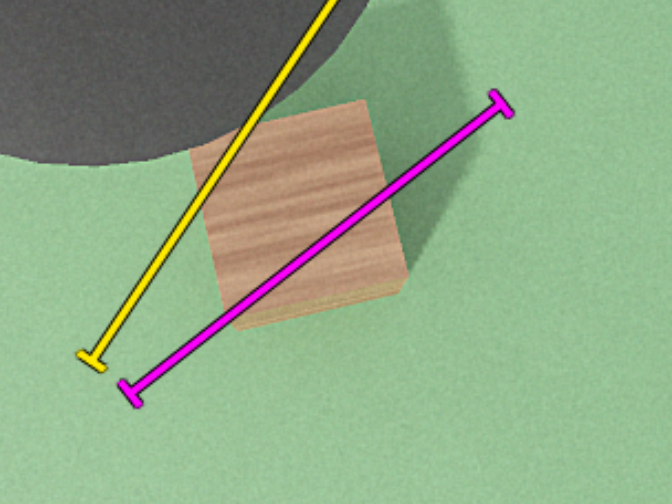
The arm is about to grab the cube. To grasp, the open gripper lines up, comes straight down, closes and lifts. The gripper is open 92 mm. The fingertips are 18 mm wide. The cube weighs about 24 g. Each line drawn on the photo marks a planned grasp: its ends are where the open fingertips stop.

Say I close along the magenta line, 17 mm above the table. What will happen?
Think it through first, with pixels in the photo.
Open fingertips: [130, 393] and [501, 103]
Way in: clear.
The fingers overlap it by 17 mm from their tips.
Width at the pads: 41 mm
Once gripped, the pads press on it about 10° from head-on.
Weight: about 24 g
Center of mass: [298, 221], 7 mm horizontally from the middle of where it's gripped
The pads can hold that.
Answer: It's held firmly, and lifts cleanly.
